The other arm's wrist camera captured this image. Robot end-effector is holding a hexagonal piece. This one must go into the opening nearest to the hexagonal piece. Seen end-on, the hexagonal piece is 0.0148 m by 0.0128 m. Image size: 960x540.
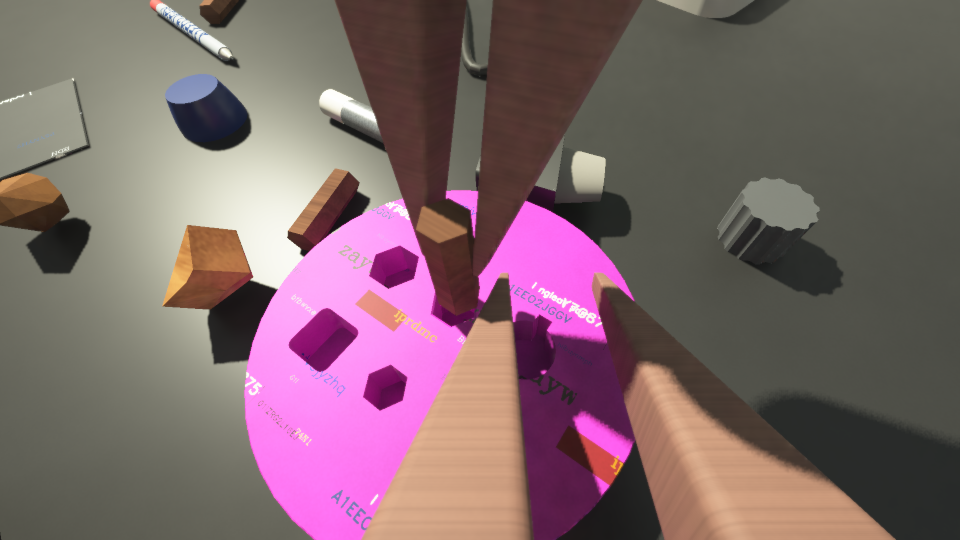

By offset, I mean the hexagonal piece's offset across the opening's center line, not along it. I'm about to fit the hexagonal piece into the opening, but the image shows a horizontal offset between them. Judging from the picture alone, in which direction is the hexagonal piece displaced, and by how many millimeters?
Right, 2.2 mm.
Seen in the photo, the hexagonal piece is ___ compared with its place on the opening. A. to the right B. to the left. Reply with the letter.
A
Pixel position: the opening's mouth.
(454, 304)
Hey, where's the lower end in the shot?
(459, 295)
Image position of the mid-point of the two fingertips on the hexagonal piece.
(455, 261)
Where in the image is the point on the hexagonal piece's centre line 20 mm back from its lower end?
(452, 262)
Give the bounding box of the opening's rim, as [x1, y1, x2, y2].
[433, 285, 476, 325]
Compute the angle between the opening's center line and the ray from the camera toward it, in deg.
29
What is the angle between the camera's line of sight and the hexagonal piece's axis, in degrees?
30
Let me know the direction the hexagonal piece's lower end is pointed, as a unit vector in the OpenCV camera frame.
[0.05, 0.54, 0.84]
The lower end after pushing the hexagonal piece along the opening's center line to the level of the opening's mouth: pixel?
(461, 304)
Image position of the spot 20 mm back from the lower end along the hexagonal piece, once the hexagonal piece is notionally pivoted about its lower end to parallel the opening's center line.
(452, 262)
